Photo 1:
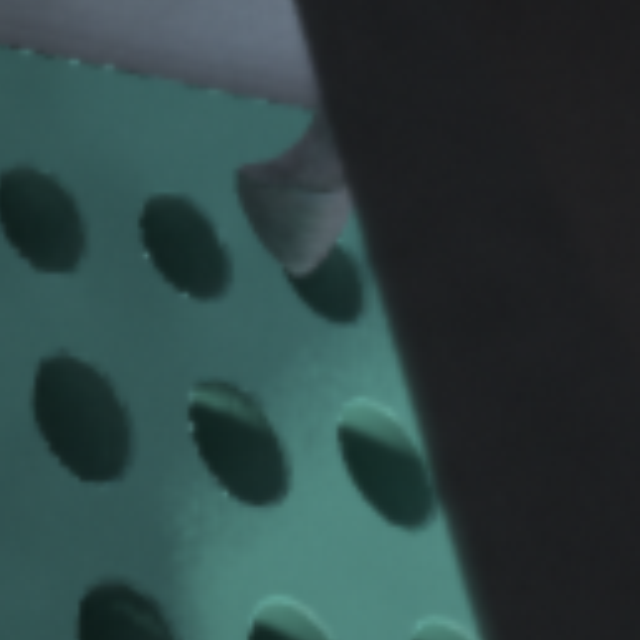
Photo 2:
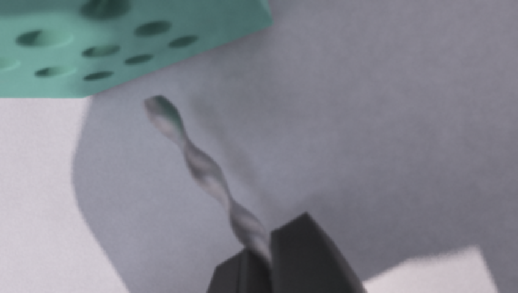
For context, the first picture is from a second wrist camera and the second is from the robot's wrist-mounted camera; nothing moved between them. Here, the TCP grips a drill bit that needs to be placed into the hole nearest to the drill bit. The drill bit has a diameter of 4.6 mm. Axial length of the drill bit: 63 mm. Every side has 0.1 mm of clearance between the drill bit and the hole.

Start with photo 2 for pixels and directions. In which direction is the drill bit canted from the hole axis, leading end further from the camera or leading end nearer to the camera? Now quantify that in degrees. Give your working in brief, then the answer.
If it were straight, the drill bit would be seen about 81° from end-on
It's seen about 72° from end-on
Its back end leans 81 - 72 = 9° nearer to the camera, so its leading end points further from the camera
Final answer: Further, 9 deg

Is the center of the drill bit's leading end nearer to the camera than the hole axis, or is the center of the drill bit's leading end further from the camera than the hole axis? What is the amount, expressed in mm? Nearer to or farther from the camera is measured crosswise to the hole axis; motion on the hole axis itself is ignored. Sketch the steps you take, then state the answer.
Photo 2: leading end at (152,99), hole at (140,60)
Photo 1: leading end at (271,222), hole at (185,243)
Let g be the gap along the axis, d the offset away from photo 2's camera, and s the offset to the right in photo 2
s ≈ -0.2 mm
In photo 2 it looks 6.1 mm out along the axis: 0.96 g + 0.28 d = 6.1
In photo 1 it looks 1.0 mm across the axis (down is positive): -0.52 d - 0.85 s = 1.0
Solving: g = 6.8 mm, d = -1.6 mm
Final answer: Nearer, 1.6 mm

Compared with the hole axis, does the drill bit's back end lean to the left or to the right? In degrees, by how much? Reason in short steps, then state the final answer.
Leading end at (152,99)
30 mm back along its center line: (262,248)
If it were straight, that would be at (209,269)
The difference has a component of 53.7 px to the right
At about 6.12 px/mm, that's 53.7 / 6.12 = 8.8 mm
Its back end leans asin(8.8 / 30) = 17° that way, so its leading end points to the left
Final answer: Right, 17 deg
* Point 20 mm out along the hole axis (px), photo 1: (472,75)
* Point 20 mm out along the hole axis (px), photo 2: (178,175)
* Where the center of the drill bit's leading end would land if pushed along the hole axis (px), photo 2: (138,57)
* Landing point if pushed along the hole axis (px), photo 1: (182,273)

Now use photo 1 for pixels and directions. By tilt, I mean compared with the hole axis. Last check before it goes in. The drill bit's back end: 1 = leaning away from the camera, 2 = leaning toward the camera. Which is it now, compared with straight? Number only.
2

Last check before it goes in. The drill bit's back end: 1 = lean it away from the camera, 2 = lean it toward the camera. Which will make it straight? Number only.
1

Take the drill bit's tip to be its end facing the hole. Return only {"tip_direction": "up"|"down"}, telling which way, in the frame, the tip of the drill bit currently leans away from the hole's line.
{"tip_direction": "down"}

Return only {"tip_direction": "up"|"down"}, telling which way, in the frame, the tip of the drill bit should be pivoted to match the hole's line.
{"tip_direction": "up"}

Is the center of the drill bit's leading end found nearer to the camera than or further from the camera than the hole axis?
Nearer

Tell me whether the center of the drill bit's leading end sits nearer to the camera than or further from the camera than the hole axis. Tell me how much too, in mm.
Nearer, 1.2 mm
